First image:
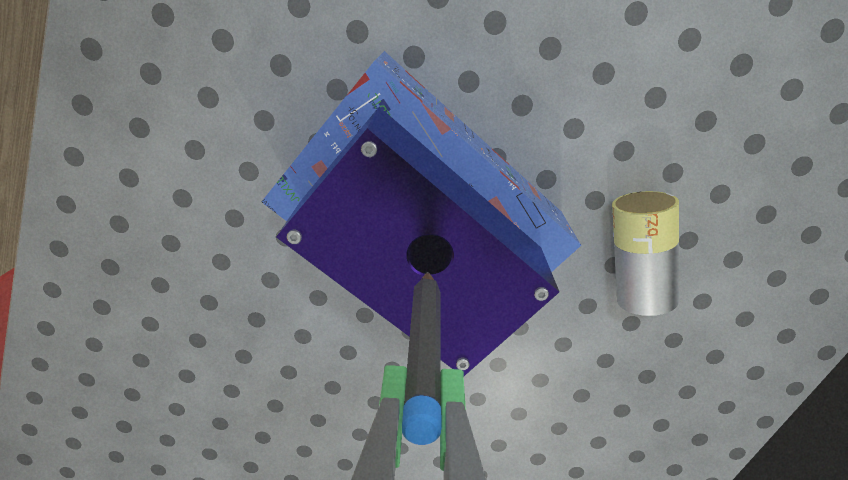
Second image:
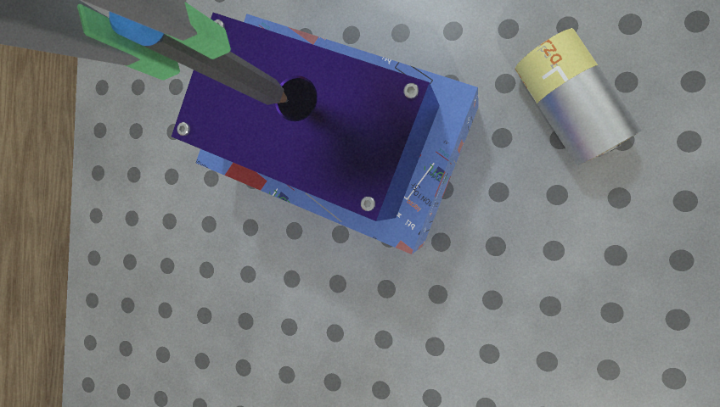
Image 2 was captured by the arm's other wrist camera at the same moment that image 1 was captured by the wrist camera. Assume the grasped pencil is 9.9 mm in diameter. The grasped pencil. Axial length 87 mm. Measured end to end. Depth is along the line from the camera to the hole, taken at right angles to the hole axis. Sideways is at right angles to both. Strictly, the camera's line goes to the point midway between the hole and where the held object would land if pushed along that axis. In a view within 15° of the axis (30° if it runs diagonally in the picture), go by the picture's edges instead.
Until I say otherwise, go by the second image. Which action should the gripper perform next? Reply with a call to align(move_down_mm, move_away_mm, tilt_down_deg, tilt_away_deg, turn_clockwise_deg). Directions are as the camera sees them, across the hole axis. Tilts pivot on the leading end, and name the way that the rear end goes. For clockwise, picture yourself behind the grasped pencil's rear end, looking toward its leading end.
align(-2.4, 1.7, 0, -1, 0)
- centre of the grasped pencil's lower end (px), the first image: (427, 272)
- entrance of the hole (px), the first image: (430, 255)
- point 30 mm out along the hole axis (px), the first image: (429, 292)
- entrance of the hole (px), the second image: (295, 98)
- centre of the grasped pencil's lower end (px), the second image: (286, 100)
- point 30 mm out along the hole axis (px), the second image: (263, 80)
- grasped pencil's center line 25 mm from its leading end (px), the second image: (257, 84)
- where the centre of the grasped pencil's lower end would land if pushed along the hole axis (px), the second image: (296, 105)
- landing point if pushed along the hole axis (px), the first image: (428, 262)

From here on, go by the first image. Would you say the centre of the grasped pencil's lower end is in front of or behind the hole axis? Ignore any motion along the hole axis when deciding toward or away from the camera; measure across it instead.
behind

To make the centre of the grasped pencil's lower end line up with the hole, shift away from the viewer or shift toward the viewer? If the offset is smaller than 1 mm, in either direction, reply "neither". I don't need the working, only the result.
toward
